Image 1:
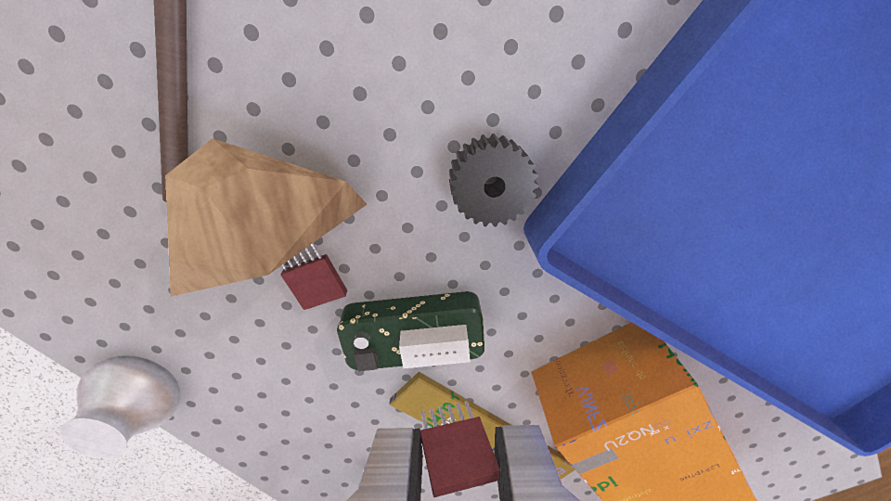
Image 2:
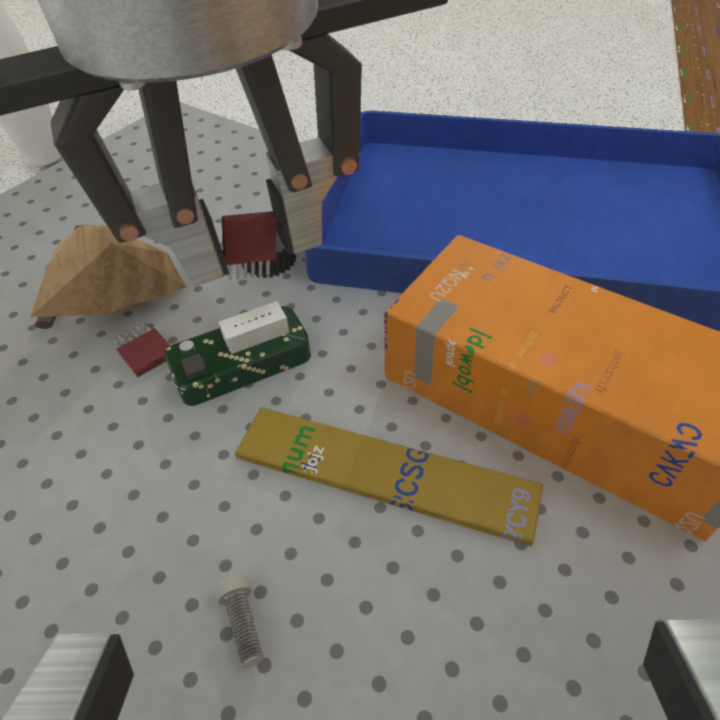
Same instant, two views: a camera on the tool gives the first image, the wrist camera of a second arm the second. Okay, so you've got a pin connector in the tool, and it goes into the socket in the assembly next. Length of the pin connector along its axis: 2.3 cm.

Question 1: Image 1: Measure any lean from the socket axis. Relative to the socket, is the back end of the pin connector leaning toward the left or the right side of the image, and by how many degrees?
Toward the right side, 11 degrees
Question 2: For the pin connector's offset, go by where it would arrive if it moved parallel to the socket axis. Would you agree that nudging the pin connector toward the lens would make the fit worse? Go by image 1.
No
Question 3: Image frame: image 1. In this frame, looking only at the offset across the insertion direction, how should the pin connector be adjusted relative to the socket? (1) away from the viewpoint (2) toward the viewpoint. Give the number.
2
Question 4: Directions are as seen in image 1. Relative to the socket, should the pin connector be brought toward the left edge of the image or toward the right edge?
It should be brought toward the left edge.
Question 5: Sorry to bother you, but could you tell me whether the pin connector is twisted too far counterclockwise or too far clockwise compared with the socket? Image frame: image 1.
Clockwise
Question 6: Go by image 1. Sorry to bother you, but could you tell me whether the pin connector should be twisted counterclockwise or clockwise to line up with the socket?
Counterclockwise
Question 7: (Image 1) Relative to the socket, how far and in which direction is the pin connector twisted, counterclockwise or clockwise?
It's twisted 3° clockwise.
